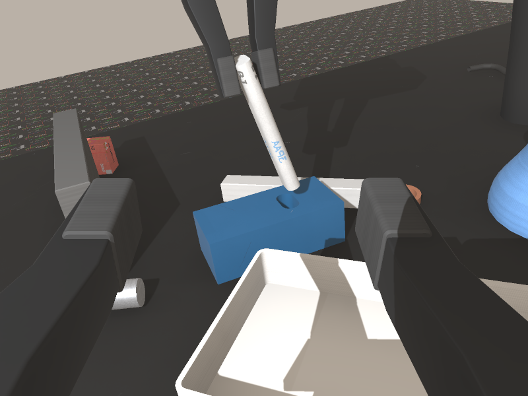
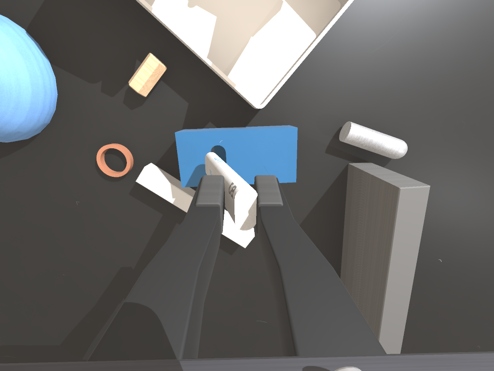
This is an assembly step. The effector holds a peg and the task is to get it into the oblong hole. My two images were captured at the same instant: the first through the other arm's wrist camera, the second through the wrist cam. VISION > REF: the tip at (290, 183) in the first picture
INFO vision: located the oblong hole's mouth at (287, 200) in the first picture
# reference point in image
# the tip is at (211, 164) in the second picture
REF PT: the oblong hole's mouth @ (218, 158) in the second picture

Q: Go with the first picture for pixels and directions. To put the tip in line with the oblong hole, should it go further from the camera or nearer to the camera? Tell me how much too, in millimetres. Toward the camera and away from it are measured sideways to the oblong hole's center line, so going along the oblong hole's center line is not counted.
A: Nearer, 3.3 mm

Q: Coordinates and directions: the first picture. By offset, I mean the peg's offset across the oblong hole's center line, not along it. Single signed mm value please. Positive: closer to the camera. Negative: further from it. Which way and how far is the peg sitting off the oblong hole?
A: -3.3

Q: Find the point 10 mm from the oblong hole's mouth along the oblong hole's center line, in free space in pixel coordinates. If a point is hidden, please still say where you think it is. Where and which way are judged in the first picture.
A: (286, 187)

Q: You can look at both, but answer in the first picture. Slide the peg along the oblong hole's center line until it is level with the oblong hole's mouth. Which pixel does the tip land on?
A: (292, 197)

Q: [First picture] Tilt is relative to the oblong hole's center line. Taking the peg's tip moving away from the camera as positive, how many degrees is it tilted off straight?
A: 5°

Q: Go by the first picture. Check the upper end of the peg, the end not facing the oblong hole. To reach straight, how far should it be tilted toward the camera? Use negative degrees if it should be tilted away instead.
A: -5°

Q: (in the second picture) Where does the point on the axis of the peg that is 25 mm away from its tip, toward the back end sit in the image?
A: (217, 172)

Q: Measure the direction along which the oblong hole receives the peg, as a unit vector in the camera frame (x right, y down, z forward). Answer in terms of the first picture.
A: [0.11, 0.86, 0.50]

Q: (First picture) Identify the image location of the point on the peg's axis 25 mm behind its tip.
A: (278, 152)

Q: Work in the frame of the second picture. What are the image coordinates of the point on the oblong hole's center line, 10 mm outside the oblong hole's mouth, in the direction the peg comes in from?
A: (217, 161)

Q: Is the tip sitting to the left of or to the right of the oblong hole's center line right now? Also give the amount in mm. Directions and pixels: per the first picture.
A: Right, 3.2 mm

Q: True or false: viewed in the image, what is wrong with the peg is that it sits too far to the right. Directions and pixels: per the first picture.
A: True

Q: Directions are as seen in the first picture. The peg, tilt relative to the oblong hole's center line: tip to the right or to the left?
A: Right

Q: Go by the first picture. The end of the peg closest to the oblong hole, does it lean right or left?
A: It leans right.

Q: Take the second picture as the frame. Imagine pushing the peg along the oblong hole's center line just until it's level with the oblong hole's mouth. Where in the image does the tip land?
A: (213, 161)
